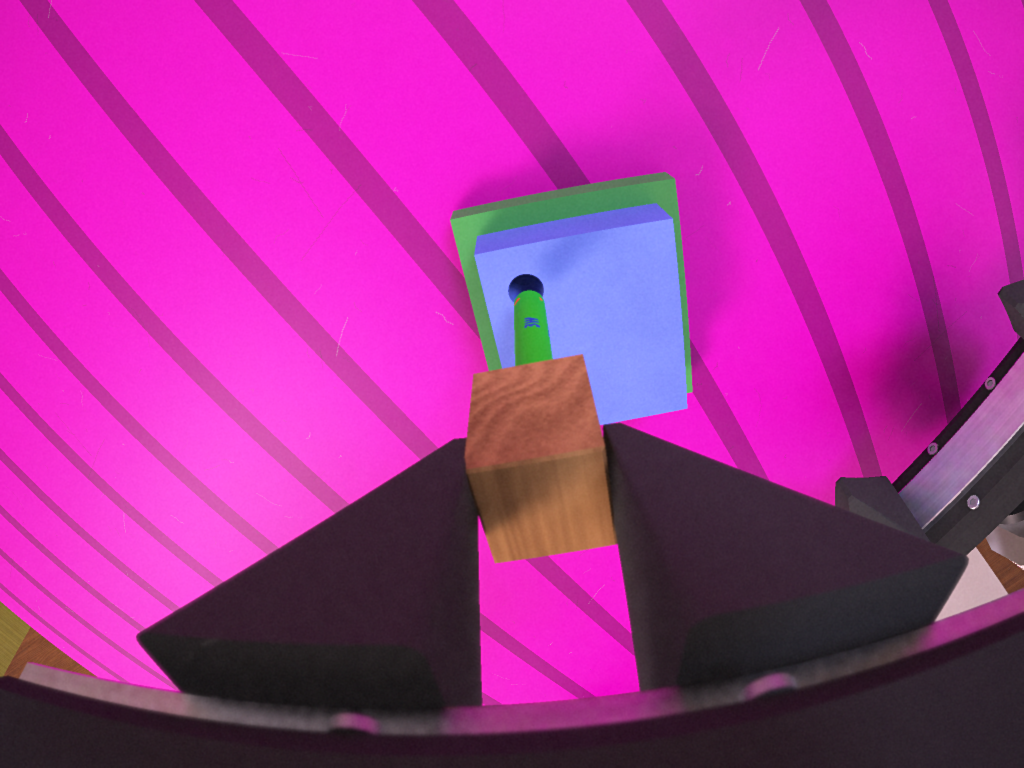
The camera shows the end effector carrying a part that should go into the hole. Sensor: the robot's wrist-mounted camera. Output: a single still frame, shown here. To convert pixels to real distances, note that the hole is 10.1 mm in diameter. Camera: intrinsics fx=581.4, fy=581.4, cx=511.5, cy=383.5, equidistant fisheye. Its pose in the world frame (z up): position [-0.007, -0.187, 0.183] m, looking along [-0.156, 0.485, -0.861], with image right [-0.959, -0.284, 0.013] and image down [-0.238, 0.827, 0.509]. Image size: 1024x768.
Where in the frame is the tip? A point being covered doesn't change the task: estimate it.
(529, 305)
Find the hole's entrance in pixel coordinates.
(526, 290)
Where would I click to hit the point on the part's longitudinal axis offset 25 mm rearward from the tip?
(532, 346)
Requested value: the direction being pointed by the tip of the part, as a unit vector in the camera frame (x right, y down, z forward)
[-0.01, -0.50, 0.86]
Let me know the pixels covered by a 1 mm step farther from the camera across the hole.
3.3
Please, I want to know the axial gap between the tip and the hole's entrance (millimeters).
8.8
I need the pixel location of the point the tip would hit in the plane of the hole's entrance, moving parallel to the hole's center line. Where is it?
(528, 292)
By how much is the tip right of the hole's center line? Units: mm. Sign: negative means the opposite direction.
0.5
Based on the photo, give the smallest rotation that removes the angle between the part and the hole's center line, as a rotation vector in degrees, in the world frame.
[0, -1, 0]
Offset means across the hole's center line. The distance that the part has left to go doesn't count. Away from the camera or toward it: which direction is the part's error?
Away from the camera.
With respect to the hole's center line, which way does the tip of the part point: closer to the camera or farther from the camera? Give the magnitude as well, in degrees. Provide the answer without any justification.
0.4° farther
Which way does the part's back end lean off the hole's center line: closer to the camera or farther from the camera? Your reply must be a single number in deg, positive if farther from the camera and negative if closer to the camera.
-0.4
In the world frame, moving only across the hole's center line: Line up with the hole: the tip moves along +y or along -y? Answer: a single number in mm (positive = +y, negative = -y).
-0.5
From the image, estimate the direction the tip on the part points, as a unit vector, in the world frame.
[-0.01, 0.00, -1.00]
